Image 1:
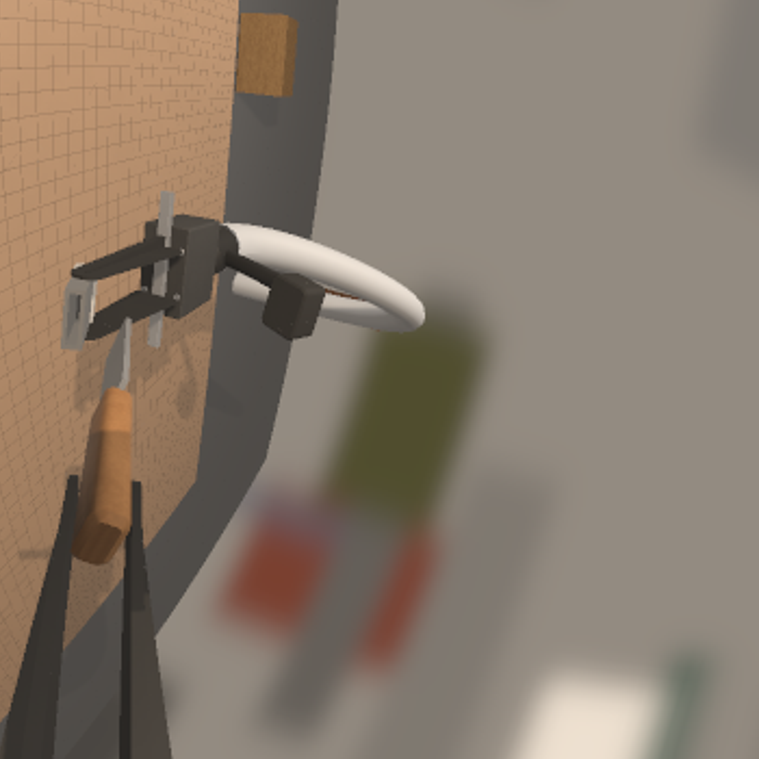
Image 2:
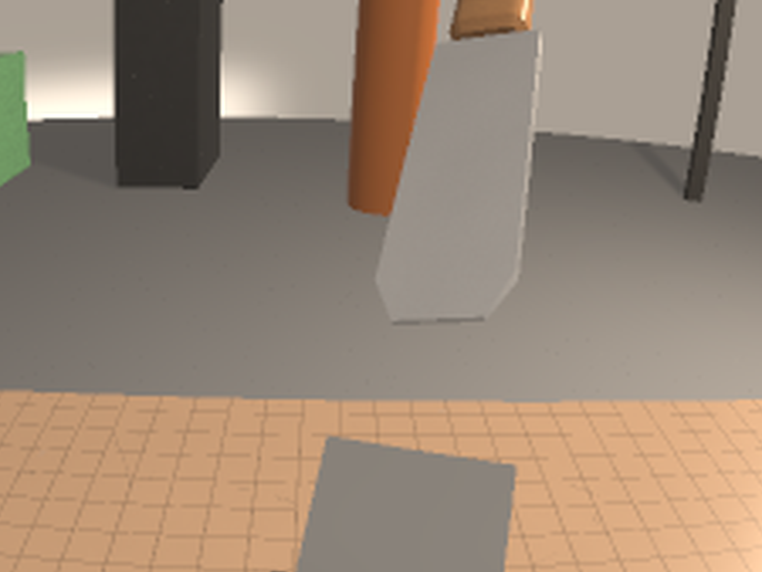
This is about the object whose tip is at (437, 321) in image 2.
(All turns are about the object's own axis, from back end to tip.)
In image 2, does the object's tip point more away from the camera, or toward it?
toward

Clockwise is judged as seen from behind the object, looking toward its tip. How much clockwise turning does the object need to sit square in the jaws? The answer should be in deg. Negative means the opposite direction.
-19
